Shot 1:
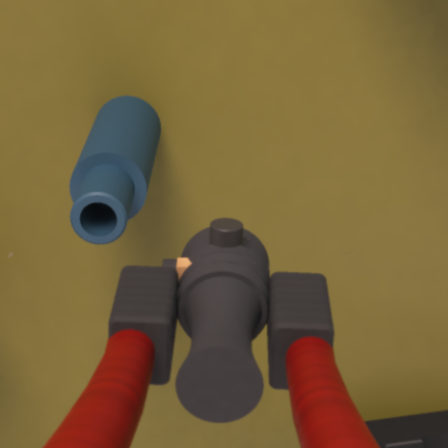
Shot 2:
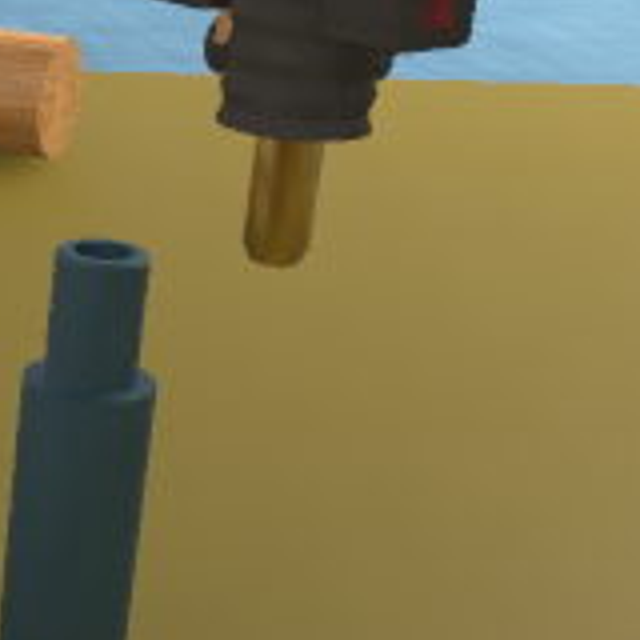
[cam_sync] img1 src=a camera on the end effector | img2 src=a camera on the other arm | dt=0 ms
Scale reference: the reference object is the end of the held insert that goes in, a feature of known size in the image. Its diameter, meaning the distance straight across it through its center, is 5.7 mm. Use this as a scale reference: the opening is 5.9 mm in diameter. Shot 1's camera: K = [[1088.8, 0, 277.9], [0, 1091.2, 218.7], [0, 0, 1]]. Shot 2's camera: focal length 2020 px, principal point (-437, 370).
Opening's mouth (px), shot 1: (98, 219)
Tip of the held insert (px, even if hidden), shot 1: (226, 231)
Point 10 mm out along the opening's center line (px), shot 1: (90, 245)
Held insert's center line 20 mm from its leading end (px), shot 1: (223, 289)
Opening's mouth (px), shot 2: (103, 250)
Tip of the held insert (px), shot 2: (273, 260)
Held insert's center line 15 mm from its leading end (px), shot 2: (296, 93)
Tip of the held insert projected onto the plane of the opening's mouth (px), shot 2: (266, 311)
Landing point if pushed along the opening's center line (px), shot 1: (226, 219)
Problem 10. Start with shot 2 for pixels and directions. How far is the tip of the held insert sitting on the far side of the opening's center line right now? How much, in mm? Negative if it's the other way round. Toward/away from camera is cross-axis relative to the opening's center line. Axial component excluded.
-14
